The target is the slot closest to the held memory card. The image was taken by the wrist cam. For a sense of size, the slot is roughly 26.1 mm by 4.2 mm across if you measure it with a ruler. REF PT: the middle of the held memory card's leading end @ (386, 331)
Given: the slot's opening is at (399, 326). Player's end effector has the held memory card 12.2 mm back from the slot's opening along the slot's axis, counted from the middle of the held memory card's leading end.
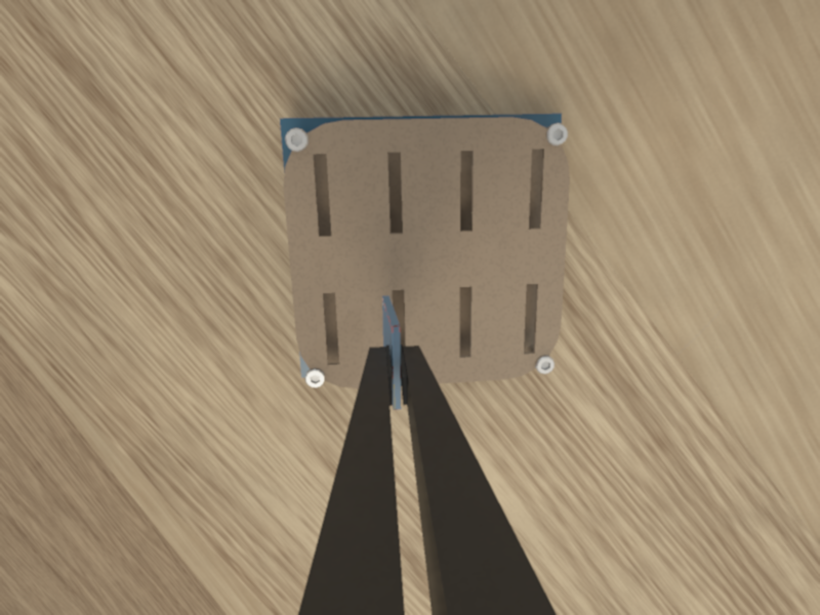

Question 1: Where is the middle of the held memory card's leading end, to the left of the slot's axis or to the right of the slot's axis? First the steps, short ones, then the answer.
Leading end at (386, 331), slot at (399, 326)
Gap along the axis ≈ 12.2 mm
Pushed straight in, it lands at (384, 319)
Its miss has a component of 13.3 px left
Scale that way ≈ 2.91 px/mm
Offset = 13.3 / 2.91 = 4.6 mm
Answer: Left
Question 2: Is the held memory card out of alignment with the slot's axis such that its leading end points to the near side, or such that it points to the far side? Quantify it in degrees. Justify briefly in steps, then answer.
Leading end at (386, 331)
30 mm back along its center line: (395, 366)
If it were straight, that would be at (391, 369)
The difference has a component of 2.8 px to the near side
At about 3.4 px/mm, that's 2.8 / 3.4 = 0.8 mm
Its tail end leans asin(0.8 / 30) = 2° that way, so its leading end points to the far side
Answer: 2° to the far side
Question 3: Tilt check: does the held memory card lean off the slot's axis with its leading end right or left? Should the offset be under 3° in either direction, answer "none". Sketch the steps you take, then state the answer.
Leading end at (386, 331)
30 mm back along its center line: (395, 366)
If it were straight, that would be at (391, 369)
The difference has a component of 5.0 px right
At about 3.71 px/mm, that's 5.0 / 3.71 = 1.3 mm
Its tail end leans asin(1.3 / 30) = 2° that way, so its leading end points left
Answer: none
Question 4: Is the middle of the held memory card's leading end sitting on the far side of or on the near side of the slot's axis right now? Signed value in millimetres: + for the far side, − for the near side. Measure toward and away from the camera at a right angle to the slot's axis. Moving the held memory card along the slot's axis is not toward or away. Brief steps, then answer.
Leading end at (386, 331), slot at (399, 326)
Gap along the axis ≈ 12.2 mm
Pushed straight in, it lands at (384, 319)
Its miss has a component of 9.4 px to the near side
Scale that way ≈ 2.74 px/mm
Offset = 9.4 / 2.74 = 3.4 mm
Answer: -3.4
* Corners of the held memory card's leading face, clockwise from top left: (382, 295), (388, 295), (390, 366), (383, 366)
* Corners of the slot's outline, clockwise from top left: (392, 290), (404, 289), (406, 360), (394, 361)
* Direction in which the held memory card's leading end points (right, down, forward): [-0.14, -0.25, 0.96]
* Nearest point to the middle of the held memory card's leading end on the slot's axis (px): (401, 338)
